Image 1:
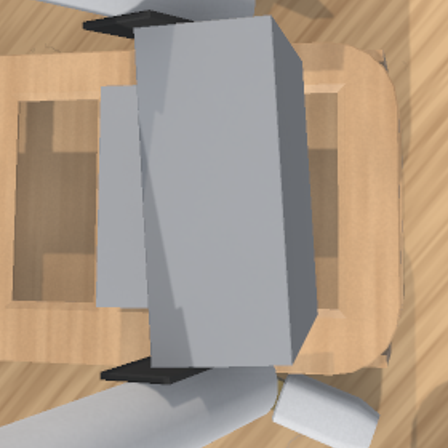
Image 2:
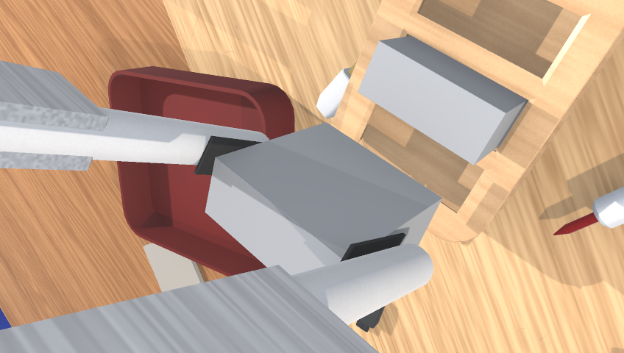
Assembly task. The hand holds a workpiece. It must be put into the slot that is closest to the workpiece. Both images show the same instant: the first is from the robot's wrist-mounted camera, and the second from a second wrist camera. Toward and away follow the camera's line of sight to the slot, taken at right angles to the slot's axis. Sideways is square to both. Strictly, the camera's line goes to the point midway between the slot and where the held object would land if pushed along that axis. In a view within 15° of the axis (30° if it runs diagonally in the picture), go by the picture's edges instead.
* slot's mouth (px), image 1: (291, 199)
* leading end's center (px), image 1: (258, 189)
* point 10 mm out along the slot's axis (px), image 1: (285, 197)
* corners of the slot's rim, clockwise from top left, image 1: (246, 94), (337, 91), (338, 309), (245, 307)
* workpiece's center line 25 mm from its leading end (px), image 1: (240, 190)
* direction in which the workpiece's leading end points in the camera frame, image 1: [0.19, 0.04, 0.98]
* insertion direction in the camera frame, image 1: [0.23, 0.10, 0.97]
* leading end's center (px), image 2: (371, 181)
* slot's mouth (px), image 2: (414, 157)
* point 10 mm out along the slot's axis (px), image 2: (404, 163)
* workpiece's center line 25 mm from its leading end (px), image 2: (328, 203)
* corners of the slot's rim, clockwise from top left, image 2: (375, 102), (483, 170), (455, 214), (355, 145)
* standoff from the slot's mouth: 38.8 mm
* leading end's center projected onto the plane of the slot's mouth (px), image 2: (416, 155)
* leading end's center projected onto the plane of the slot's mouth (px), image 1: (286, 198)
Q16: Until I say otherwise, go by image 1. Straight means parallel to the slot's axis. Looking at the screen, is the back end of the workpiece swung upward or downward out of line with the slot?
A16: downward
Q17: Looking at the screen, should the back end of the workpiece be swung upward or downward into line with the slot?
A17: upward
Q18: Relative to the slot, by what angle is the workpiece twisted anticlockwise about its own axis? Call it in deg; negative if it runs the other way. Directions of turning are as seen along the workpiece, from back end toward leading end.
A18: +3
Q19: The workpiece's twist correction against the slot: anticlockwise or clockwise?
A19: The twist correction is clockwise.
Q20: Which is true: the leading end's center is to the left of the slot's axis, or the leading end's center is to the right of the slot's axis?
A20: left
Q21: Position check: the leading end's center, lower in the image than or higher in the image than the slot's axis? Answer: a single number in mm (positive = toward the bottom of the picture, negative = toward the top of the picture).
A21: -0.3
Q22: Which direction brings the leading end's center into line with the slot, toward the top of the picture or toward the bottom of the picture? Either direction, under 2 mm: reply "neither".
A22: neither
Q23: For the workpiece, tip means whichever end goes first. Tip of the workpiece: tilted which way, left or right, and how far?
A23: 2° to the left
